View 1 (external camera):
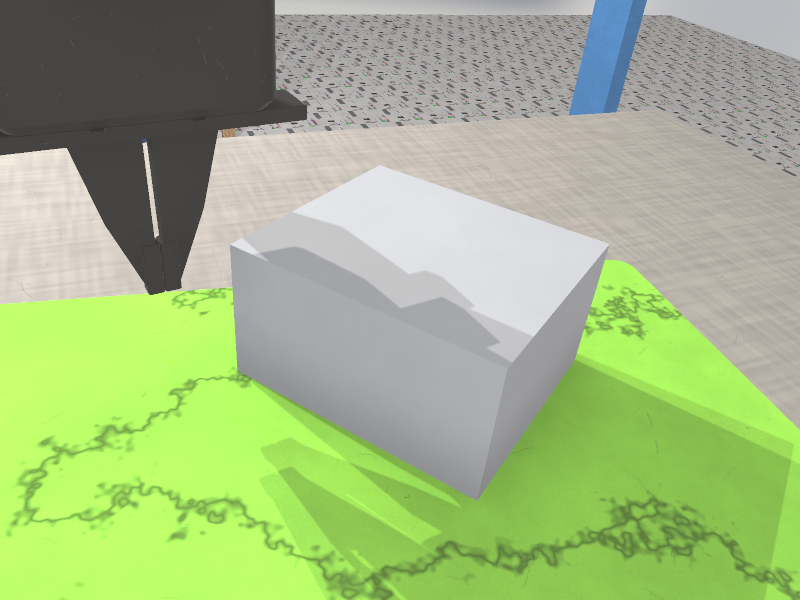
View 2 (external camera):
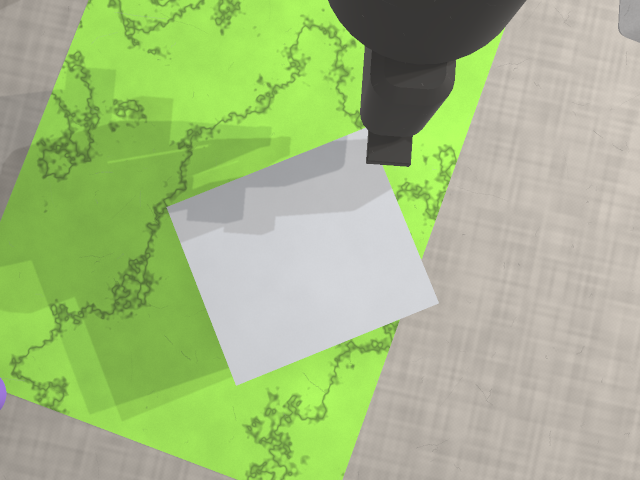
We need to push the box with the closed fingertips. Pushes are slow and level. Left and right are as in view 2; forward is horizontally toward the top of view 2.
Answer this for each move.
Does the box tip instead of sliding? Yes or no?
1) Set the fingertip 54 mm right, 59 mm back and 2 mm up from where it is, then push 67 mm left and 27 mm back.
No
